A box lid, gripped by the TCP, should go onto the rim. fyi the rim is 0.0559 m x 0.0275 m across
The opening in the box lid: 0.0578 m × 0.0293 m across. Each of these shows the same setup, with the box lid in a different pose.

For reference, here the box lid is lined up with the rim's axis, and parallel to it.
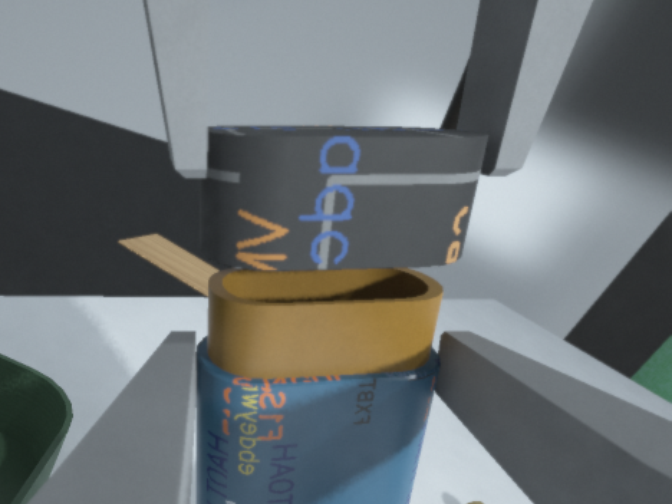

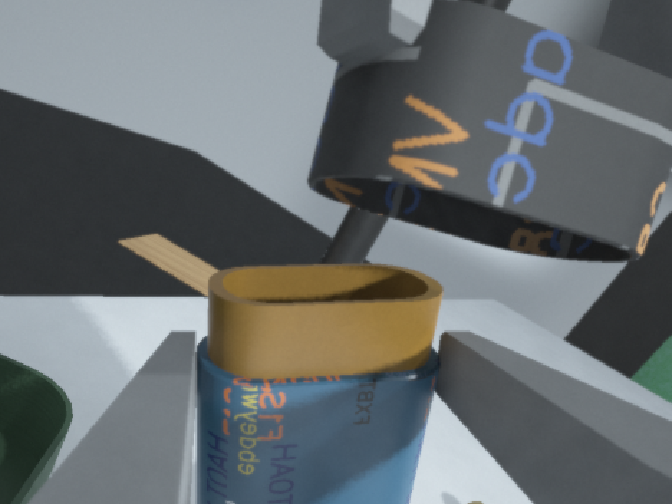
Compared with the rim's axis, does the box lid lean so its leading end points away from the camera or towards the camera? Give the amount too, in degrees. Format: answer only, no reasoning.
21° towards
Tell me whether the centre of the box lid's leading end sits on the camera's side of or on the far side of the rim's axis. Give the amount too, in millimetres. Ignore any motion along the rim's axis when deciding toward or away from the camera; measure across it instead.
16.5 mm to the camera's side
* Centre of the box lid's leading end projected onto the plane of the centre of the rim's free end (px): (443, 324)

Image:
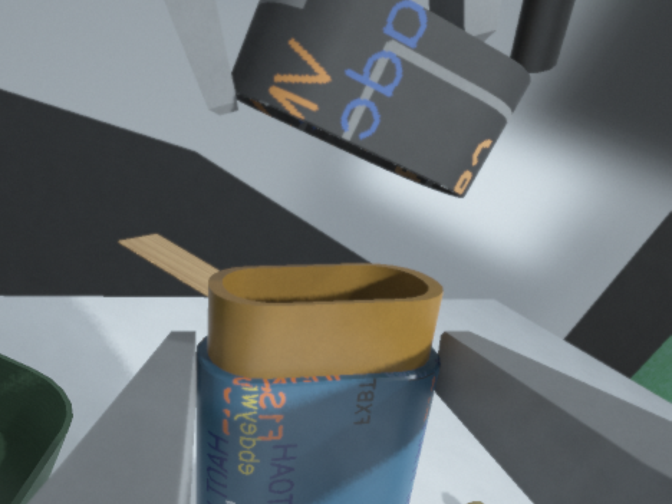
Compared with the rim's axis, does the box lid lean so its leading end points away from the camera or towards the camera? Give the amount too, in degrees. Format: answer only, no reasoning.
9° towards
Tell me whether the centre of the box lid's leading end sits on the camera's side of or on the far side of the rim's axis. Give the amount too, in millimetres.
7.4 mm to the far side
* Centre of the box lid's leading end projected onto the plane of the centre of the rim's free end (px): (330, 273)

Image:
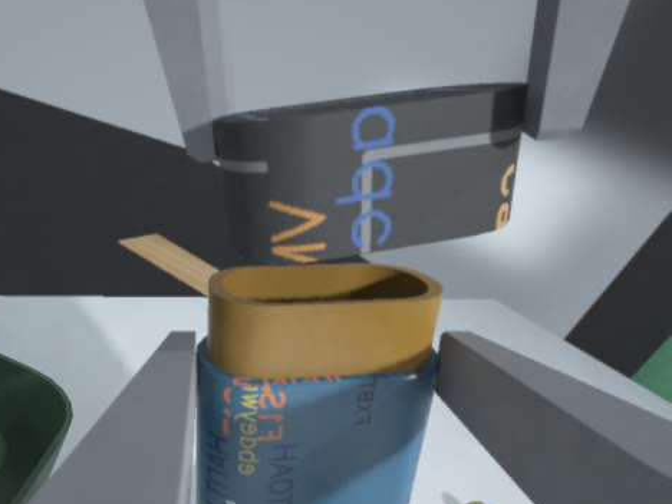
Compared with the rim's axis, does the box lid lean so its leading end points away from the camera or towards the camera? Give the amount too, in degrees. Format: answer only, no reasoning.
3° away
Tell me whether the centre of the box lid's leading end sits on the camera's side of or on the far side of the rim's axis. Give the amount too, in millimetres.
4.0 mm to the camera's side
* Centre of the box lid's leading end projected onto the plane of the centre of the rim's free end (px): (354, 291)

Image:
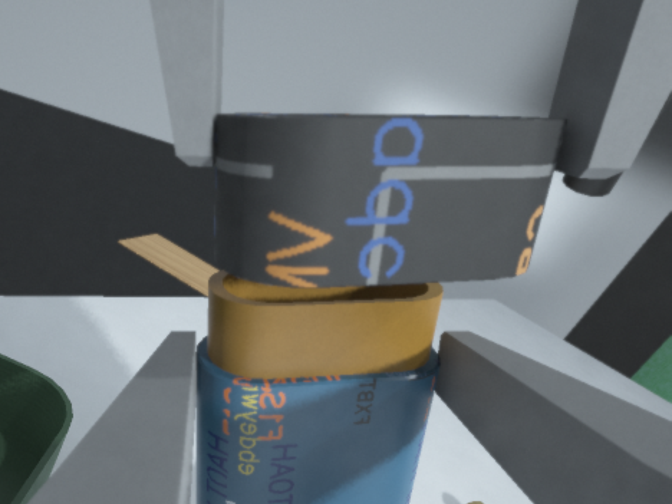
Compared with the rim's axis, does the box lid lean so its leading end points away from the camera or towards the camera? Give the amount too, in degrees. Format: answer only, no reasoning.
1° towards
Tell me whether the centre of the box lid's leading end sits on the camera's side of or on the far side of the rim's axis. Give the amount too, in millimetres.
18.5 mm to the camera's side
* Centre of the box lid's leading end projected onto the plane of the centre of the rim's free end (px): (359, 315)

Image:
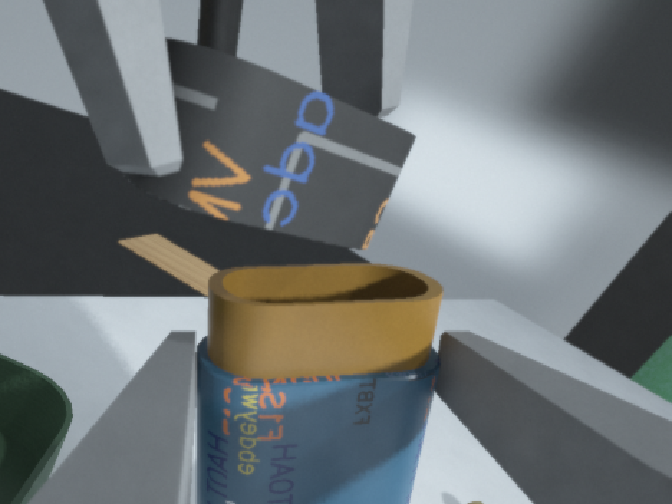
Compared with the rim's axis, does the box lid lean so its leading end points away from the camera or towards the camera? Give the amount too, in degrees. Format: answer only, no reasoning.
5° towards
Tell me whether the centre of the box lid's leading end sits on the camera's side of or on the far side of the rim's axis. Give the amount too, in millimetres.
4.6 mm to the camera's side
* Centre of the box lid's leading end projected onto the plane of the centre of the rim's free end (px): (250, 283)

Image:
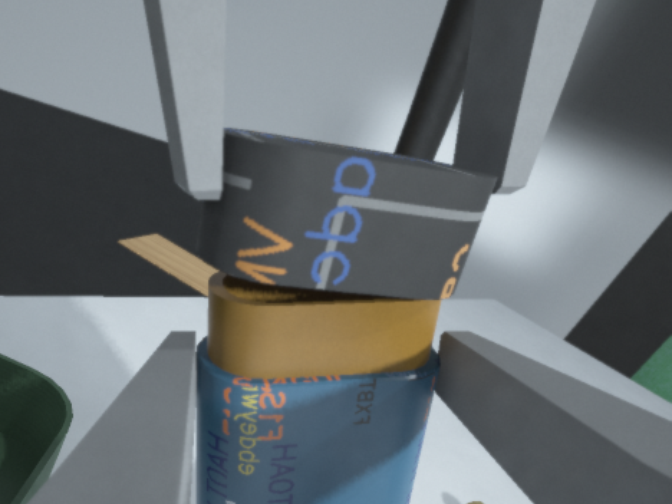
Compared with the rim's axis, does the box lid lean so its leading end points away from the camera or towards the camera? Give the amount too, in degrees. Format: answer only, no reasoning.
2° towards
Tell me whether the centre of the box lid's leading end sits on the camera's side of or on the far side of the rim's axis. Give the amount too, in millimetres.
3.7 mm to the camera's side
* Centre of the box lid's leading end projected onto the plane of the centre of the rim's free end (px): (322, 287)

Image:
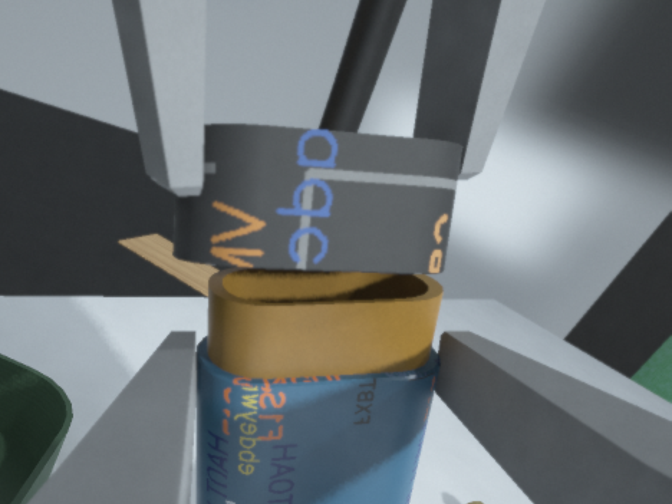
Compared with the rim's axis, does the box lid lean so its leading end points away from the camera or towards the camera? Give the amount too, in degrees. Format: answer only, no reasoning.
12° towards
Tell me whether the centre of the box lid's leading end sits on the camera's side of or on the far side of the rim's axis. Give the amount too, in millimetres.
7.0 mm to the camera's side
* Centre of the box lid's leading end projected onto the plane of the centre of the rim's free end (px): (304, 290)
